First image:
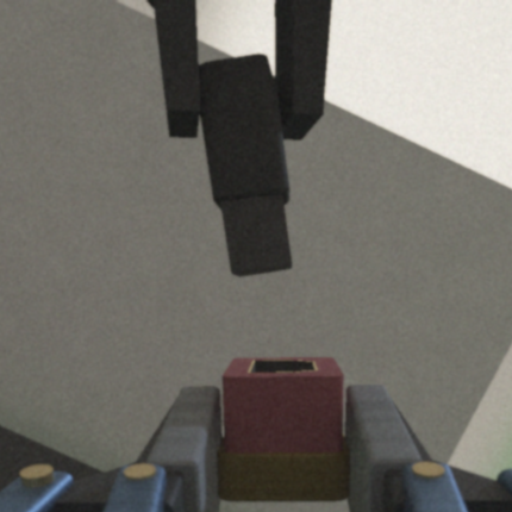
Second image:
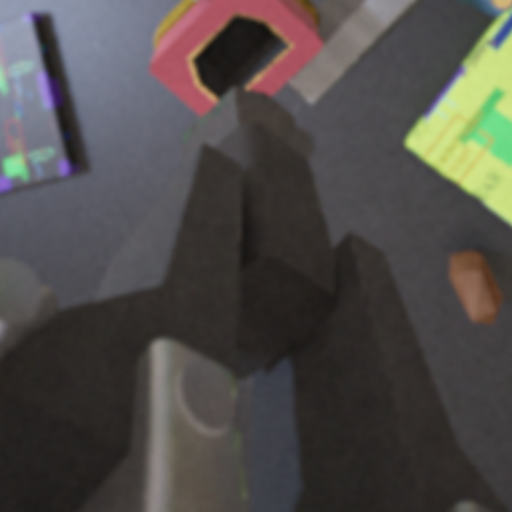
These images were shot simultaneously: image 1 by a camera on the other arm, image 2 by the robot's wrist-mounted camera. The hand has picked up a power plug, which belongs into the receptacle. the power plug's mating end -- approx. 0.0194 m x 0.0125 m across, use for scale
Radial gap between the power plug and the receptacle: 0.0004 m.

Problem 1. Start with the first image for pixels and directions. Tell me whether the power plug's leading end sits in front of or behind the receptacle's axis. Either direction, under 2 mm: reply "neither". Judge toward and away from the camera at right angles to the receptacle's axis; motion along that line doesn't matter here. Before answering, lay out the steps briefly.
The first image: tip at [263, 271], receptacle at [283, 365]
The second image: tip at [232, 128], receptacle at [235, 57]
Let g be the gap along the axis, d the offset away from the first image's camera, and s the offset to the right in the first image
s ≈ -4.0 mm
In the first image it looks 20.3 mm out along the axis: 0.99 g + 0.13 d = 20.3
In the second image it looks 13.2 mm out along the axis: 0.38 g + 0.71 d - 0.6 s = 13.2
Solving: g = 19.9 mm, d = 4.6 mm
Answer: Behind
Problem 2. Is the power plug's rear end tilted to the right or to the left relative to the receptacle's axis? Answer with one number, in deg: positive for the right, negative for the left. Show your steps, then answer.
Tip at [263, 271]
30 mm back along its center line: [242, 123]
If it were straight, that would be at [261, 121]
The difference has a component of 19.3 px to the left
At about 4.85 px/mm, that's 19.3 / 4.85 = 4.0 mm
Its rear end leans asin(4.0 / 30) = 8° that way, so its tip points to the right
Answer: -8
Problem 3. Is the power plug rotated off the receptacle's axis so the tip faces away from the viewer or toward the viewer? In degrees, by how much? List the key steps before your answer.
If it were straight, the power plug would be seen about 91° from end-on
It's seen about 93° from end-on
Its rear end leans 93 - 91 = 2° away from the viewer, so its tip points toward the viewer
Answer: 2° toward
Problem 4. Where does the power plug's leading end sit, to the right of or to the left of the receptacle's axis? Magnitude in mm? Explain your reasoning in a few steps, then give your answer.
Tip at [263, 271], receptacle at [283, 365]
Gap along the axis ≈ 19.9 mm
Pushed straight in, it lands at [264, 363]
Its miss has a component of 18.3 px to the left
Scale that way ≈ 4.55 px/mm
Offset = 18.3 / 4.55 = 4.0 mm
Answer: 4.0 mm left
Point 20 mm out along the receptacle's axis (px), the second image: [233, 99]
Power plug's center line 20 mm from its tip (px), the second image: [239, 207]
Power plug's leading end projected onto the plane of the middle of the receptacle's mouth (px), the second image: [234, 83]
